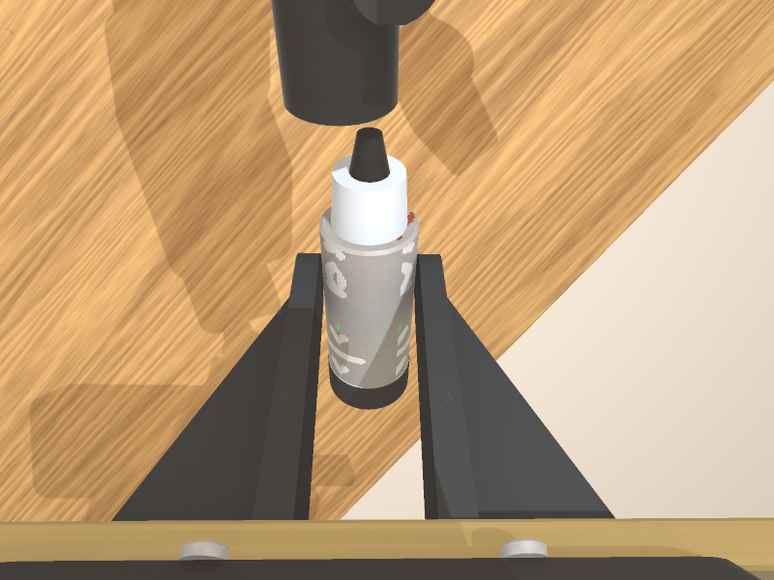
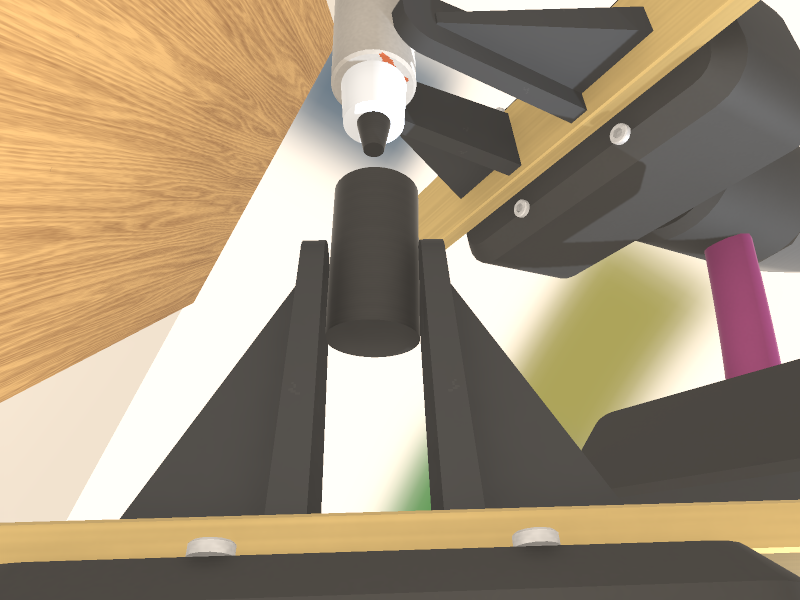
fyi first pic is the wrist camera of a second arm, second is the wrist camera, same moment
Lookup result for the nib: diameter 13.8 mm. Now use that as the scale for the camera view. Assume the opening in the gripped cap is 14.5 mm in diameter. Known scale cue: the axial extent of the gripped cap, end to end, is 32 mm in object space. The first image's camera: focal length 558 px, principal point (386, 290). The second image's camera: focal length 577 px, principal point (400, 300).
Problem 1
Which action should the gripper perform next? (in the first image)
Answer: Shift the gripped cap 4.2 mm to the right and 2.9 mm away from the viewer. Then guide it straight on.
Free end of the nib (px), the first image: (369, 133)
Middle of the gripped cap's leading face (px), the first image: (341, 101)
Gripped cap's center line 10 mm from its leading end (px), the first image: (337, 29)
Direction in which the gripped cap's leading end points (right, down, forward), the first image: [-0.01, 0.74, 0.68]
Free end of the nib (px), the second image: (373, 150)
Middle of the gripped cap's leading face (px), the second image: (376, 193)
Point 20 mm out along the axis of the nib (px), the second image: (373, 234)
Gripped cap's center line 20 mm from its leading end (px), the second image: (374, 280)
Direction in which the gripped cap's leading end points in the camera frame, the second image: [0.00, -0.89, 0.46]
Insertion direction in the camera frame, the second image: [-0.02, -0.89, 0.46]
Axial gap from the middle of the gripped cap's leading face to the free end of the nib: 6.7 mm
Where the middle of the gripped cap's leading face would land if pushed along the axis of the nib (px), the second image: (376, 167)
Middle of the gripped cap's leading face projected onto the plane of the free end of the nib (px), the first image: (342, 142)
